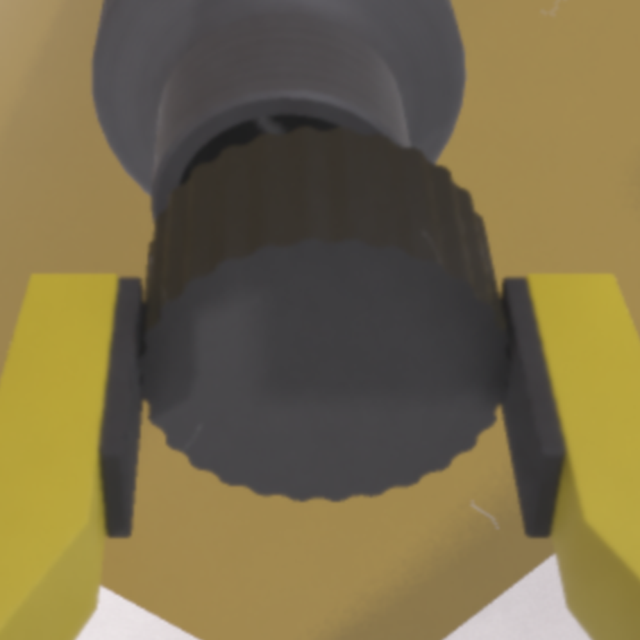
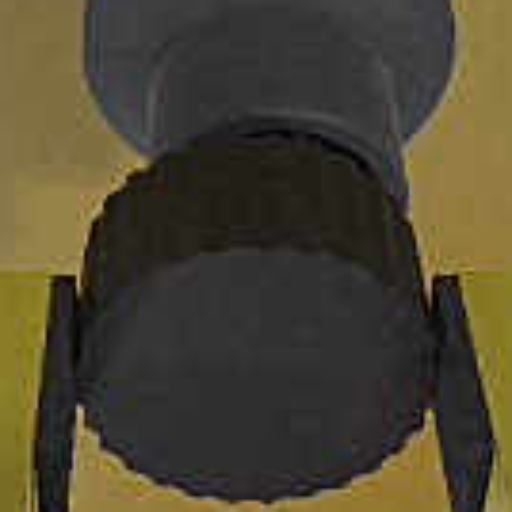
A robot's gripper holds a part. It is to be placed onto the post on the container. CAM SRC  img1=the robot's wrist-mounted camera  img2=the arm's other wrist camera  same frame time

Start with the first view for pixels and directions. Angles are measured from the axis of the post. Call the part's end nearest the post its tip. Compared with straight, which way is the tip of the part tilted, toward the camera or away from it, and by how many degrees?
Toward the camera, 5.2°
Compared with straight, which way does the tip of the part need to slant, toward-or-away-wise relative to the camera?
Away from the camera
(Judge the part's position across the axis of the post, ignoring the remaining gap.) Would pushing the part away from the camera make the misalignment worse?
Yes
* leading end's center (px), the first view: (318,261)
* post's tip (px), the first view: (285,208)
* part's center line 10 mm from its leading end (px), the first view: (321,330)
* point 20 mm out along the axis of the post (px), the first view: (291,325)
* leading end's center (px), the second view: (249,266)
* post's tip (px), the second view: (276,210)
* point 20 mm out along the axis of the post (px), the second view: (284,353)
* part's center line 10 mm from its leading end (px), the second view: (253,334)
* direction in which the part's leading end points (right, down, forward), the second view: [0.00, -0.54, 0.84]
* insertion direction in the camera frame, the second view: [0.01, -0.62, 0.79]
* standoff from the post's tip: 9.0 mm
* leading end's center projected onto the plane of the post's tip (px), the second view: (247,206)
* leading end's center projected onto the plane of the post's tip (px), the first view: (313,212)
